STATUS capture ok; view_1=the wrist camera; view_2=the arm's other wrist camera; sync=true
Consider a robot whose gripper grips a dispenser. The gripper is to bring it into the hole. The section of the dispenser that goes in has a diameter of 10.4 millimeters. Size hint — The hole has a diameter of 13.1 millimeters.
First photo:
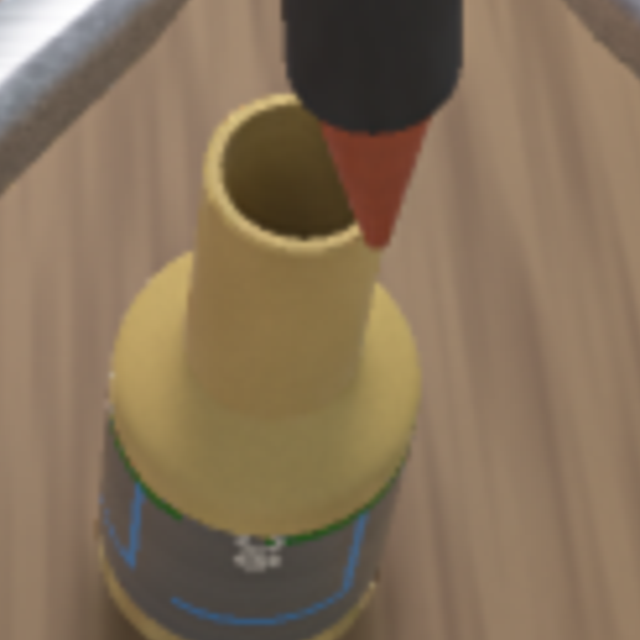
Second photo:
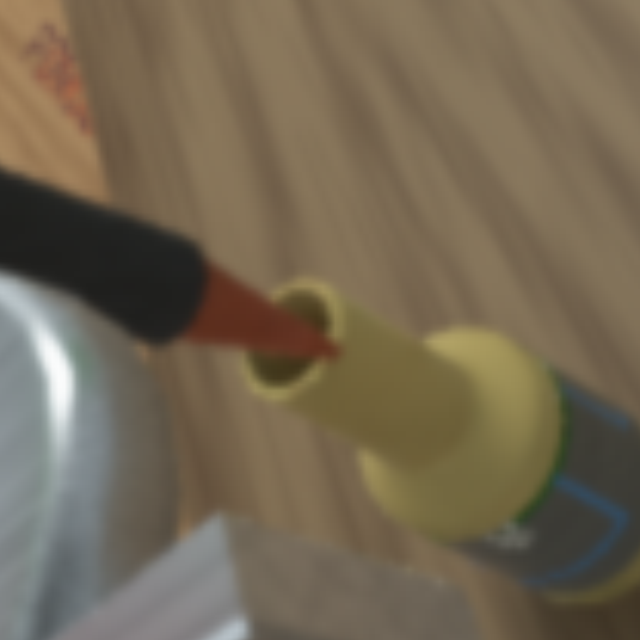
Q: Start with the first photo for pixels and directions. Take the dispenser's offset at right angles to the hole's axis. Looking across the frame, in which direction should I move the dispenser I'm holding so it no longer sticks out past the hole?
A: To the left.
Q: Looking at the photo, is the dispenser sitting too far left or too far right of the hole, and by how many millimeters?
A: Too far right, 7 mm
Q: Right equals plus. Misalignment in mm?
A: 7 mm
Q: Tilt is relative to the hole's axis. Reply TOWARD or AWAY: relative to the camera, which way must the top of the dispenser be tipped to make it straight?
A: AWAY
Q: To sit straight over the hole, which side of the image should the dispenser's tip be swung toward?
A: Left
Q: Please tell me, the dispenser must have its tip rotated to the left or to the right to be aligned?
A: To the left.
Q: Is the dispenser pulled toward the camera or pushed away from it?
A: pulled
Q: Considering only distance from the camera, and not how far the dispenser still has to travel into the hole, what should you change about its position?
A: Move it farther from the camera
